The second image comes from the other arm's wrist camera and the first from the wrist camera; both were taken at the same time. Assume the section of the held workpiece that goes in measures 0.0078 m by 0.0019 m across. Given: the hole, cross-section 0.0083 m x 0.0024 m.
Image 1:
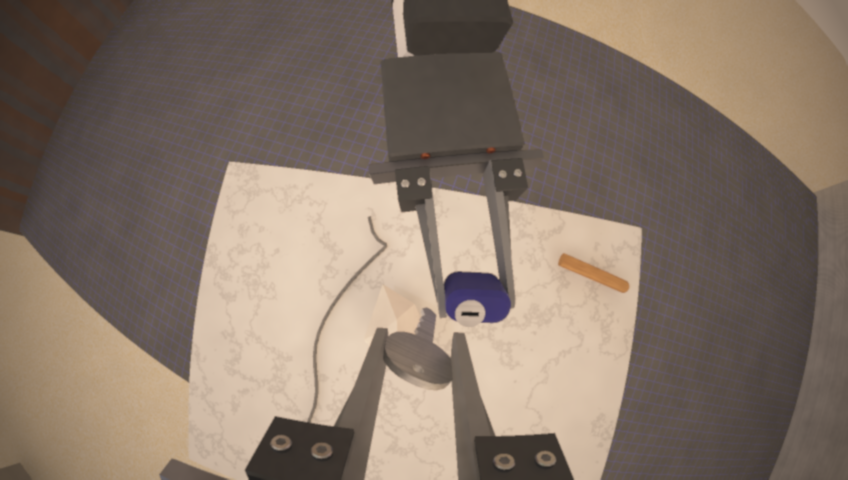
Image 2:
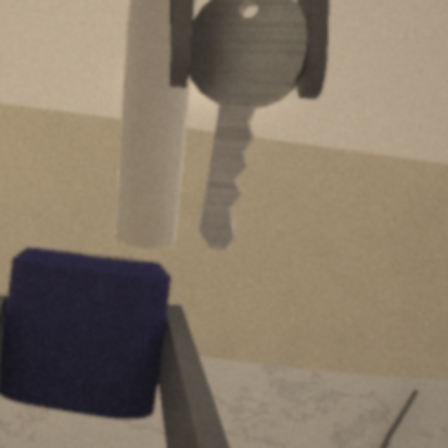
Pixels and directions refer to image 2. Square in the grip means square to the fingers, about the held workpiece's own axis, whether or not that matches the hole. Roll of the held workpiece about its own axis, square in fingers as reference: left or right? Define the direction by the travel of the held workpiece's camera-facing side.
left
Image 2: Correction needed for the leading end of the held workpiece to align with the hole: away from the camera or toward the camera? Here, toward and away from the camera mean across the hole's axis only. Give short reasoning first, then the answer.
Image 2: tip at (216, 249), hole at (114, 257)
Image 1: tip at (428, 310), hole at (470, 313)
Let g be the gap along the axis, d the offset away from image 2's camera, and s the offset to the right in image 2
s ≈ 19.4 mm
In image 2 it looks 3.5 mm out along the axis: 1.0 g + 0.04 d = 3.5
In image 1 it looks -6.3 mm out along the axis: 0.43 g + 0.86 d - 0.26 s = -6.3
Solving: g = 3.6 mm, d = -3.3 mm
=> away
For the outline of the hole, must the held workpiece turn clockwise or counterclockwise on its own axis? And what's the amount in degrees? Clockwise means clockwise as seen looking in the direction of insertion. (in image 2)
counterclockwise, 23 degrees
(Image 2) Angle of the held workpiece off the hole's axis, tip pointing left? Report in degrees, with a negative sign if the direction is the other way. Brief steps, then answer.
Tip at (216, 249)
30 mm back along its center line: (240, 97)
If it were straight, that would be at (230, 95)
The difference has a component of 10.2 px right
At about 5.01 px/mm, that's 10.2 / 5.01 = 2.0 mm
Its tail end leans asin(2.0 / 30) = 4° that way, so its tip points left
=> 4
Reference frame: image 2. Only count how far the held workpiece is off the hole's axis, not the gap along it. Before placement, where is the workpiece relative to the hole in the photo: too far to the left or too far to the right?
It's too far to the right.
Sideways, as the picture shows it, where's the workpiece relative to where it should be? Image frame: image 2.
Too far right
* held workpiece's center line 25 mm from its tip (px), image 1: (423, 337)
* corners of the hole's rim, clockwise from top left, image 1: (461, 311), (479, 311), (478, 316), (460, 315)
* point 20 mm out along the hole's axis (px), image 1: (475, 334)
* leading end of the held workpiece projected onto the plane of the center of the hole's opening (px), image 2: (214, 268)
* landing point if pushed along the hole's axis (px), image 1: (428, 306)
